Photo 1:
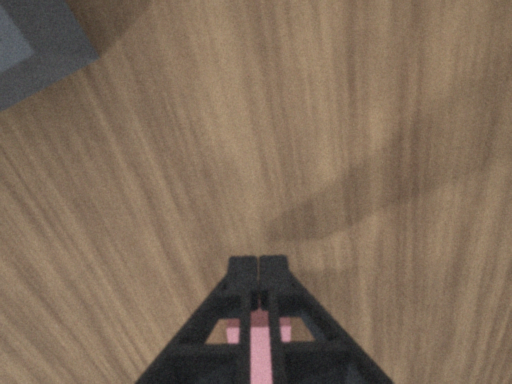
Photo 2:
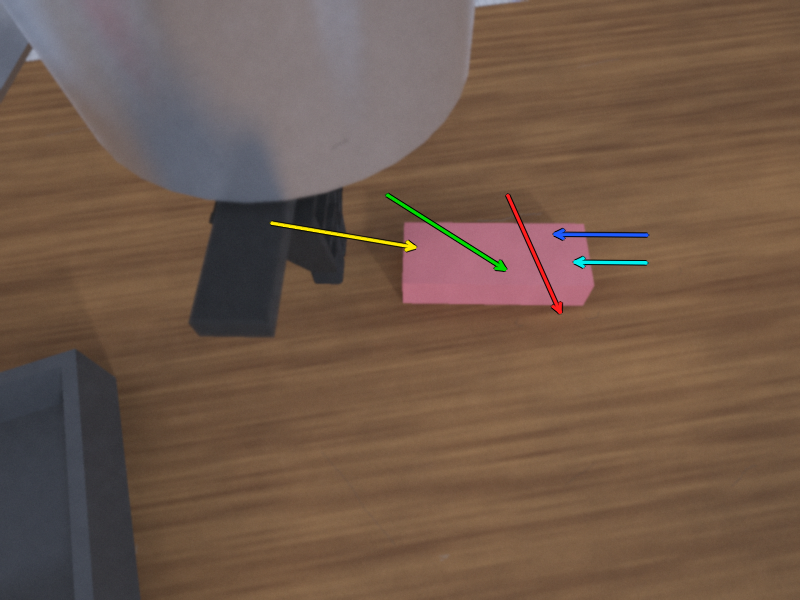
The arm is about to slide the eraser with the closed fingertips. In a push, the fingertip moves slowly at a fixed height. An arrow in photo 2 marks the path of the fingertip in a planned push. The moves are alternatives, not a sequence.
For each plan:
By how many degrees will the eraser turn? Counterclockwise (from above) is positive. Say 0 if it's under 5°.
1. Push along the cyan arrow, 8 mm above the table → 0
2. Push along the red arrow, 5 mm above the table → -53
